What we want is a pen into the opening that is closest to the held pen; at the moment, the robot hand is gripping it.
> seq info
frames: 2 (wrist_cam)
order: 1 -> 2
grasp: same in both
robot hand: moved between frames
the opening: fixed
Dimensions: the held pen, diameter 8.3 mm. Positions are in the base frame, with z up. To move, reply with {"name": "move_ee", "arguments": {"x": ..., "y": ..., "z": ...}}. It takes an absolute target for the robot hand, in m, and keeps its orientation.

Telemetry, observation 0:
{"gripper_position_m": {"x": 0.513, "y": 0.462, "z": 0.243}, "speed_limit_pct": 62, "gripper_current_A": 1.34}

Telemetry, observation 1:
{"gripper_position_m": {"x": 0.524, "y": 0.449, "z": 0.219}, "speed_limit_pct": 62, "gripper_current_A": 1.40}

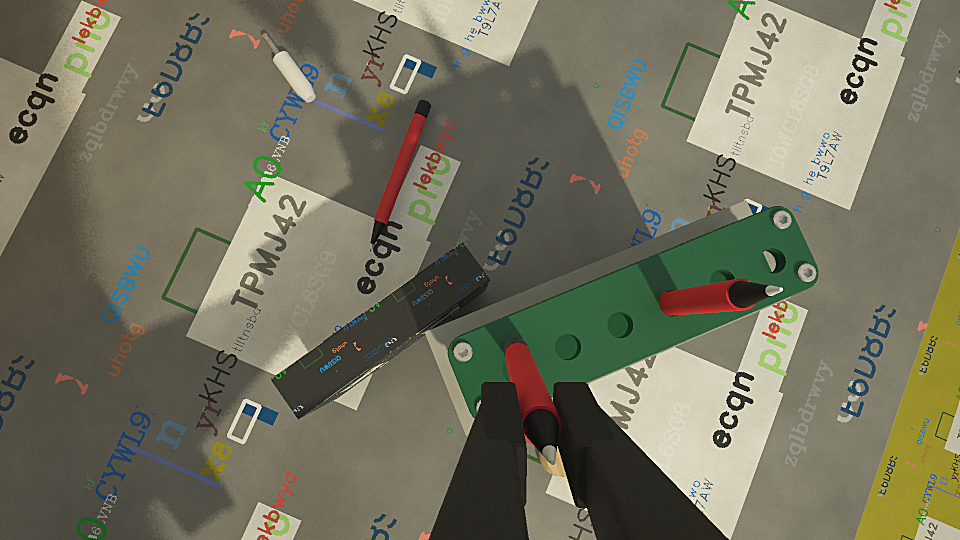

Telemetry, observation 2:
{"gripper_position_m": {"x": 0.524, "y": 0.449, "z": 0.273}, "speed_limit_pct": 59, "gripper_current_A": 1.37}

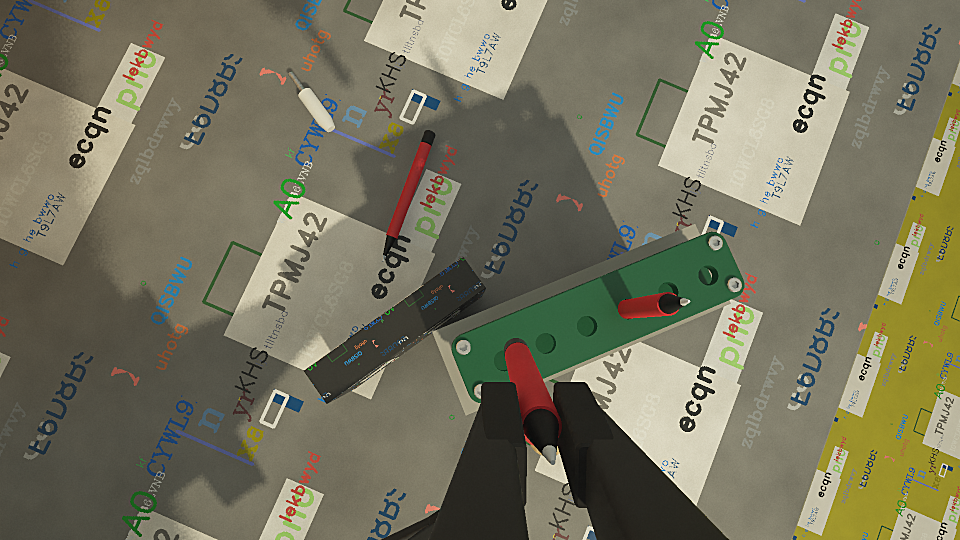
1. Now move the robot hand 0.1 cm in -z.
{"name": "move_ee", "arguments": {"x": 0.524, "y": 0.449, "z": 0.272}}

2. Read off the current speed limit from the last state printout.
59%

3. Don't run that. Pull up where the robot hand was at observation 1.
{"x": 0.524, "y": 0.449, "z": 0.219}
